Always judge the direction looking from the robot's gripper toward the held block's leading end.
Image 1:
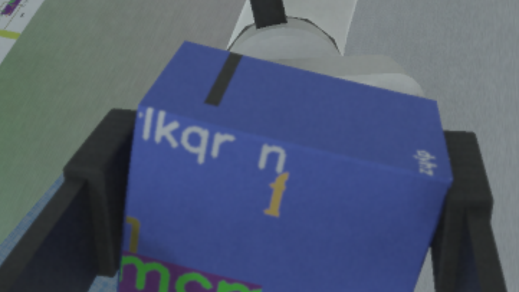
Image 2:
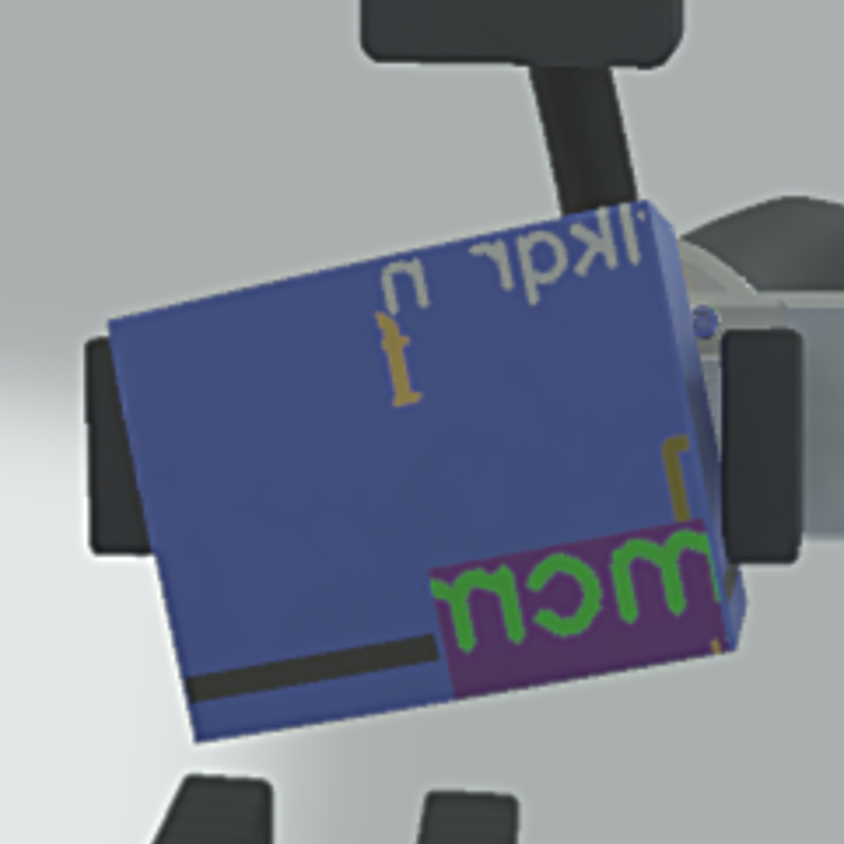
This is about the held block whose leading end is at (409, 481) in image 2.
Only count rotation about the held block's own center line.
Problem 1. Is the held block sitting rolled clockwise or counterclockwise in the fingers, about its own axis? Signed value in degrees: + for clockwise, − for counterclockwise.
11
